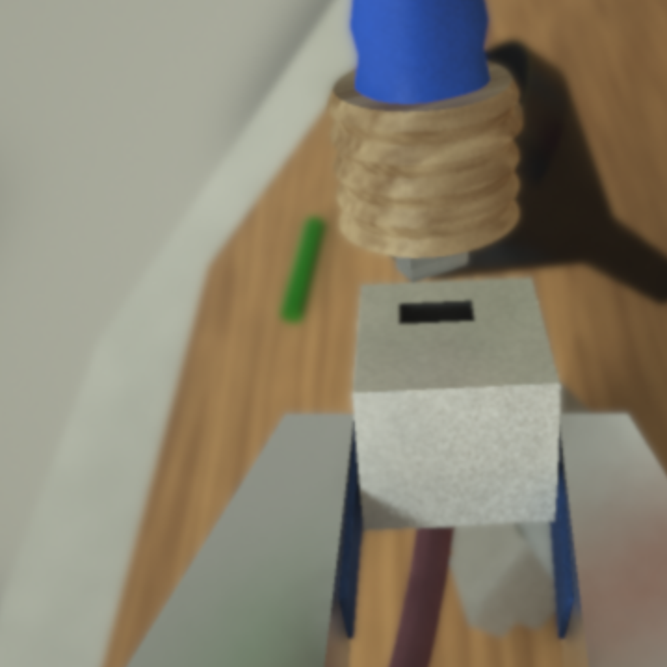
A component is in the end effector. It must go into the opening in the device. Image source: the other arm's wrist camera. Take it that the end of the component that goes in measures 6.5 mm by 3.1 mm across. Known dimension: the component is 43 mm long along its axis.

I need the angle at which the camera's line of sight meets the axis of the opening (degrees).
59 deg
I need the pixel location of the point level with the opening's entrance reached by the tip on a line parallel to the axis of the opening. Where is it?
(433, 311)
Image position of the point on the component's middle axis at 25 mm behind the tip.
(418, 13)
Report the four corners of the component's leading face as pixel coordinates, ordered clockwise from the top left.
(396, 270), (451, 252), (468, 264), (412, 284)
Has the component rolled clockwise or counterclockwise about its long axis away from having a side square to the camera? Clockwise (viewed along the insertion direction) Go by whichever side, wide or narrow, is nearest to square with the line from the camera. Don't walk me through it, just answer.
Counterclockwise
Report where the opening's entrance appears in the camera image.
(436, 312)
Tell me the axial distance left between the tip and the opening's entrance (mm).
5 mm
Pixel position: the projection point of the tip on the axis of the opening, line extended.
(434, 268)
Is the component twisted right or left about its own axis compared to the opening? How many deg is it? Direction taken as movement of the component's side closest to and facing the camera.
Right, 30 deg
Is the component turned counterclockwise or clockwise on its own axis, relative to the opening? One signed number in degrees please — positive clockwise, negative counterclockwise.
-30
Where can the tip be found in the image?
(432, 267)
